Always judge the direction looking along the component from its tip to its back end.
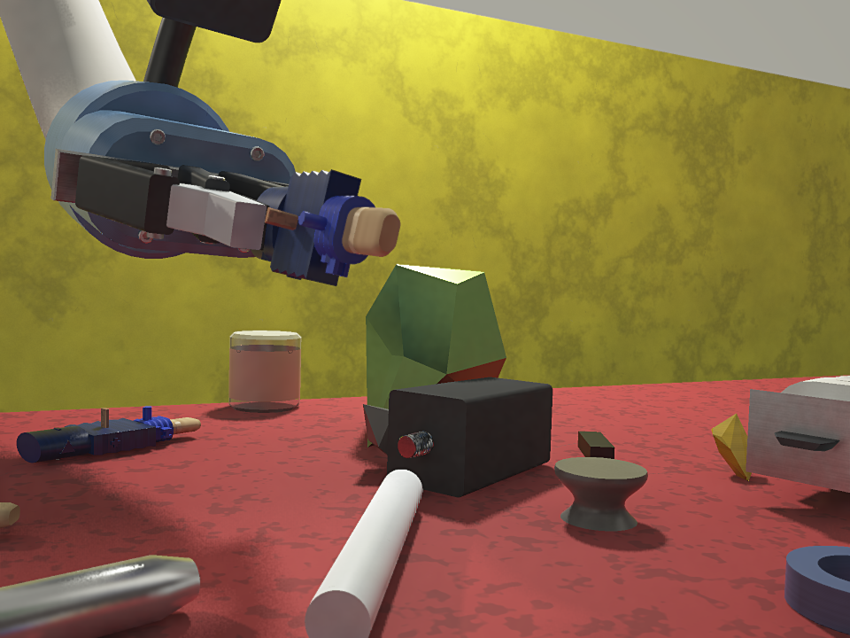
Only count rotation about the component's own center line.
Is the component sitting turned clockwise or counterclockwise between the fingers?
clockwise

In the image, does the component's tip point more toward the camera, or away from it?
toward

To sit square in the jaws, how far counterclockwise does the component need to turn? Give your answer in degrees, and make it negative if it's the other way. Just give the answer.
+8
